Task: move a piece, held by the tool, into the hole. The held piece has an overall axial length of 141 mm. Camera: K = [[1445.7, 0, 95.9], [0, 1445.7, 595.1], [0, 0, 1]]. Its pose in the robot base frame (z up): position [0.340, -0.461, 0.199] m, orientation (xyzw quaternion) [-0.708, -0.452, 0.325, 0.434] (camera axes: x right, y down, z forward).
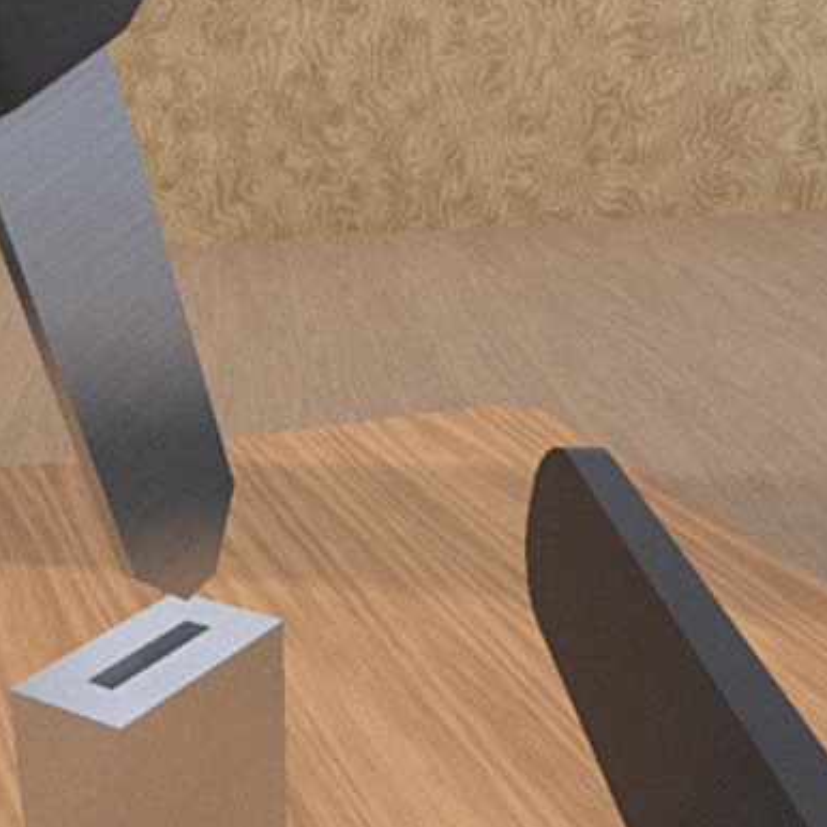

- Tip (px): [198, 585]
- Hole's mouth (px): [150, 653]
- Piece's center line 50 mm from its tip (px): [53, 149]
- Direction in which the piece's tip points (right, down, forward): [0.28, 0.72, 0.64]
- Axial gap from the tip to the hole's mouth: 8.1 mm
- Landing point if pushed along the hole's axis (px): [201, 654]
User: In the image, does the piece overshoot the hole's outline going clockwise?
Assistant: Yes.
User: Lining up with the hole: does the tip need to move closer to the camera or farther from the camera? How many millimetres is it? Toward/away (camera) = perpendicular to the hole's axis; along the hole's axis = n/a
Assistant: Farther, 0.8 mm
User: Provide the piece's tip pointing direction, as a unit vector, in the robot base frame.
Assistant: [-0.18, 0.31, -0.93]
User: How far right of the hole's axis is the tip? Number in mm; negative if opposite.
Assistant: 5.4
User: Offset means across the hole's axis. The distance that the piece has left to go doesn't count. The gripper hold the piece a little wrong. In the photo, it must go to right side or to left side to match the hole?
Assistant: Left side
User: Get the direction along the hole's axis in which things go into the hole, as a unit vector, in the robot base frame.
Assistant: [0.00, 0.00, -1.00]
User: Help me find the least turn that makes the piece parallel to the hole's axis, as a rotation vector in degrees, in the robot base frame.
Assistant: [-18, -11, 0]
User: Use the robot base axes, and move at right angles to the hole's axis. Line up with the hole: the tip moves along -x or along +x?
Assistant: -x
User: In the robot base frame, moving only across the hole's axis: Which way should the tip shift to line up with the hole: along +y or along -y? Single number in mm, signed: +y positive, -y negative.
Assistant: -4.6
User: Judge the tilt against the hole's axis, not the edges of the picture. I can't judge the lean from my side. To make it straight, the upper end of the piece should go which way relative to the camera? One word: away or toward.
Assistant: away
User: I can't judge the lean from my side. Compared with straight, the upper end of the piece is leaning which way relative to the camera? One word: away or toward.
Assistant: toward
